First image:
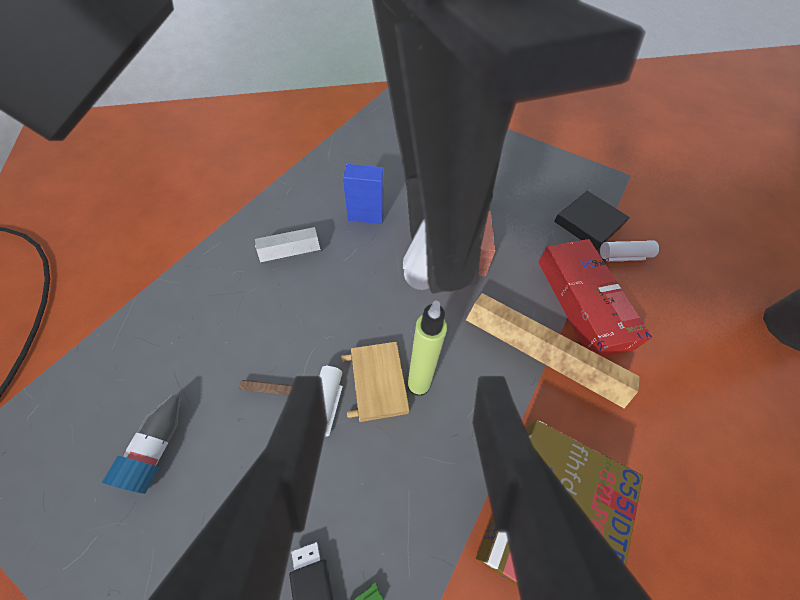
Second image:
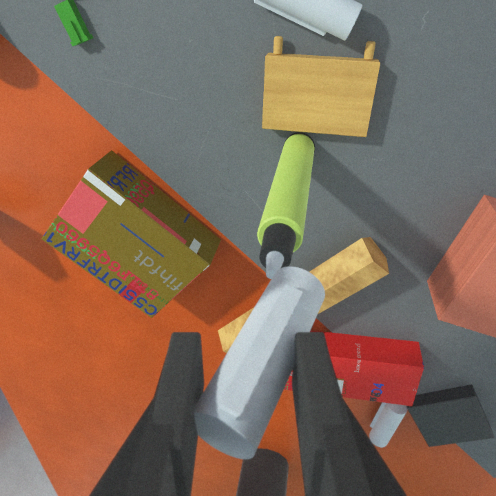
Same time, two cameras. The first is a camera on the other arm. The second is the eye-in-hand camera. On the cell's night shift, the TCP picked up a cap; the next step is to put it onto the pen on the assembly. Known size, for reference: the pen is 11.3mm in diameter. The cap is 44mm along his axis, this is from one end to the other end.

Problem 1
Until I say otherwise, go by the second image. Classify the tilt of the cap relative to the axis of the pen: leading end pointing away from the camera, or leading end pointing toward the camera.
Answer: Toward
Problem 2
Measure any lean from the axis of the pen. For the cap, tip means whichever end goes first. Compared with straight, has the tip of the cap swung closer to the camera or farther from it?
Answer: closer
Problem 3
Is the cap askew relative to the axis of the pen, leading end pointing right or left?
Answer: Right
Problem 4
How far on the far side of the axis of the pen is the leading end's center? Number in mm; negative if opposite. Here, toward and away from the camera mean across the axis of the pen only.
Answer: -7
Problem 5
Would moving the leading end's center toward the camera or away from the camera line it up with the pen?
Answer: Away
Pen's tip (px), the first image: (436, 303)
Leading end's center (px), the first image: (420, 274)
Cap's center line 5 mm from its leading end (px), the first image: (423, 270)
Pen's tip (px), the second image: (271, 274)
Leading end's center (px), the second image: (298, 287)
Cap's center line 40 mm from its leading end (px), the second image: (229, 420)
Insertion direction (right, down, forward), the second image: [0.18, -0.55, 0.82]
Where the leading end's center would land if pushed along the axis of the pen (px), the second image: (302, 259)
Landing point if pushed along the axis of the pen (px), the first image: (418, 290)
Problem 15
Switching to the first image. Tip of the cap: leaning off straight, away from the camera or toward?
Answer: Away
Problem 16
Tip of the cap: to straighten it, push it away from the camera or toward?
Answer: Toward
